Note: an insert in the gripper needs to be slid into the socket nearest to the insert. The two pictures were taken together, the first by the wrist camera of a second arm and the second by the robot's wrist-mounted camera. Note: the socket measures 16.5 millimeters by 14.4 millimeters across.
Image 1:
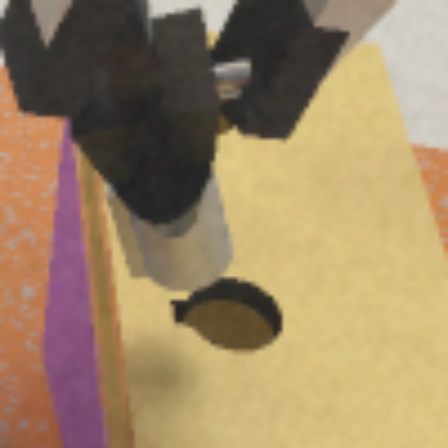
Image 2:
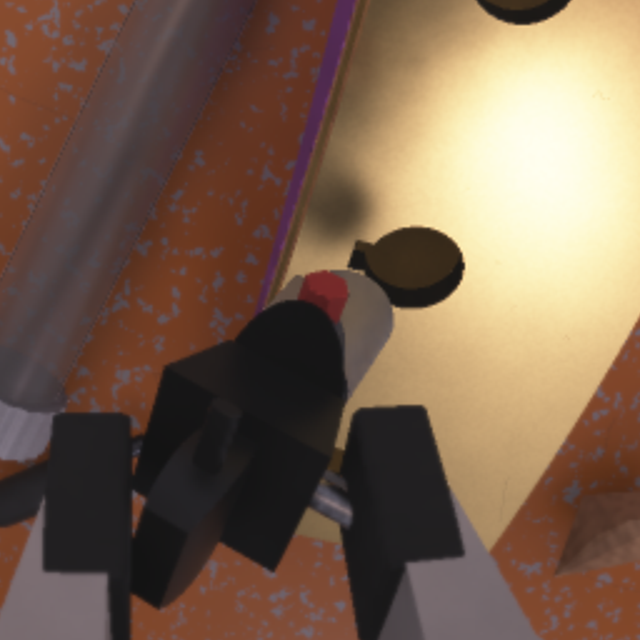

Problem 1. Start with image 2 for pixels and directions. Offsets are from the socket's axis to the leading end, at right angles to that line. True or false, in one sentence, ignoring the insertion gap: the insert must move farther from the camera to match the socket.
True, it must move farther from the camera.
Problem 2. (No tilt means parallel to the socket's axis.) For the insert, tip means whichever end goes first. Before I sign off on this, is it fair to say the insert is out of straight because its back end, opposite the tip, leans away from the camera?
No
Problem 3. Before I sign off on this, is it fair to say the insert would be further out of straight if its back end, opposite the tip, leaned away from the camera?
No
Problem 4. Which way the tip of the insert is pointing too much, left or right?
It points too much to the right.
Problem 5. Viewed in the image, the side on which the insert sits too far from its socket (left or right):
Left
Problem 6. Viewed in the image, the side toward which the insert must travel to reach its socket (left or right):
Right
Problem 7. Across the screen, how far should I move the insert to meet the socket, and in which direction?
9.0 mm to the right
